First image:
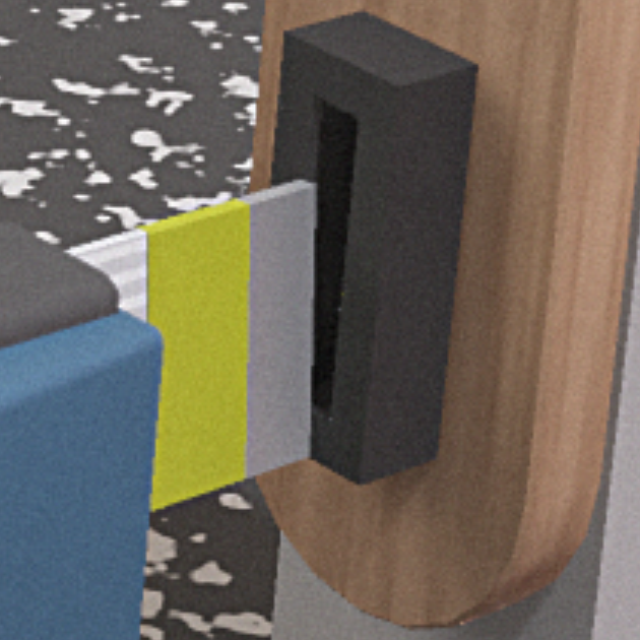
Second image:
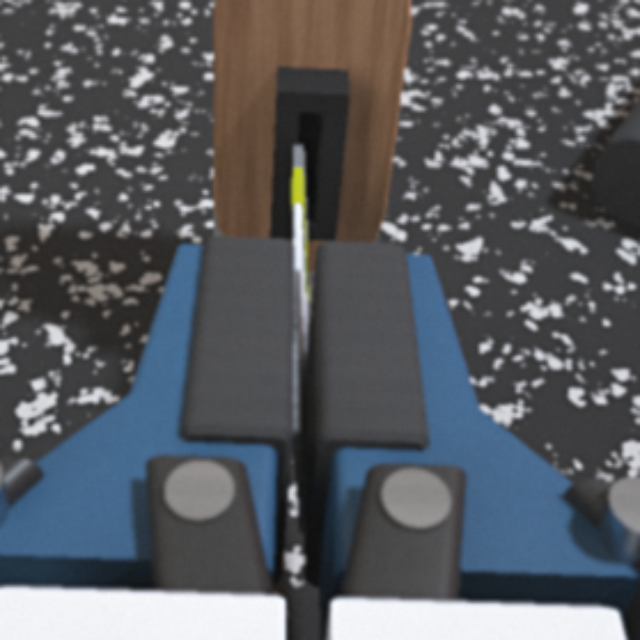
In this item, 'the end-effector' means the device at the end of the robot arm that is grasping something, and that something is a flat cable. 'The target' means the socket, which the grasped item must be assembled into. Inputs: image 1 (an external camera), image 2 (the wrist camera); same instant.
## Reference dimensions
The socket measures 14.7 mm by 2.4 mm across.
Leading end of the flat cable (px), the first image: (305, 319)
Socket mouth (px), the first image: (321, 259)
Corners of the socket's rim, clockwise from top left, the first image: (317, 102), (353, 120), (325, 414), (290, 395)
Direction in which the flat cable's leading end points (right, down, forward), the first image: [0.69, -0.18, 0.70]
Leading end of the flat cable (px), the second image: (300, 194)
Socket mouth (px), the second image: (307, 170)
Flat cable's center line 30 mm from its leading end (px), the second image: (299, 406)
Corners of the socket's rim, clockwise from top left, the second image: (300, 113), (323, 114), (314, 223), (293, 222)
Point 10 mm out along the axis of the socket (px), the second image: (307, 229)
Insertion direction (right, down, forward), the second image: [0.01, -0.62, 0.78]
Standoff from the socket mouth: 0.1 mm
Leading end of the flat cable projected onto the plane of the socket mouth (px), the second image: (300, 193)
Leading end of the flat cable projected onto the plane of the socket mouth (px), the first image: (307, 318)
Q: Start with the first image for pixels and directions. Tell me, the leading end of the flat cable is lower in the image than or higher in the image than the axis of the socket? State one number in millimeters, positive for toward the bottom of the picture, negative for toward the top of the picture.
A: 2.4
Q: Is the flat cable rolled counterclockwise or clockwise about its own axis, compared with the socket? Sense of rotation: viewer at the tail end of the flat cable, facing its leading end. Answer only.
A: Counterclockwise
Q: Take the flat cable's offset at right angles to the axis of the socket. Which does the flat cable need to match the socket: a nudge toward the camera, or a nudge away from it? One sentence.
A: It needs a nudge toward the camera.
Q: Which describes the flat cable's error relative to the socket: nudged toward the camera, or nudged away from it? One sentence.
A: It's nudged away from the camera.
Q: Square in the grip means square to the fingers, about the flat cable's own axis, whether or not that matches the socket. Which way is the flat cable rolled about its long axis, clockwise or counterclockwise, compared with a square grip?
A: Counterclockwise
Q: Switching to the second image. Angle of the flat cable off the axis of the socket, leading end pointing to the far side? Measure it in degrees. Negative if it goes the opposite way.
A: 0.0
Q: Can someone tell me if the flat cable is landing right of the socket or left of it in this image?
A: It's landing left of it.
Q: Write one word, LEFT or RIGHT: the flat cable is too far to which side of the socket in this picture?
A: LEFT
